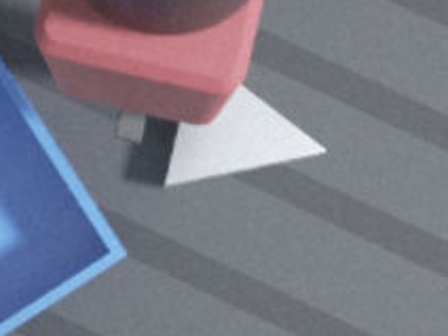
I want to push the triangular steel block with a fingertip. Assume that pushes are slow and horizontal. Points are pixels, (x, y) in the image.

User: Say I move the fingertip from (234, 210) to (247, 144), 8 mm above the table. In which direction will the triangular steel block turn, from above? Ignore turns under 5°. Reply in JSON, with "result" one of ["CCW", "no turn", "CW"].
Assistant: {"result": "CCW"}
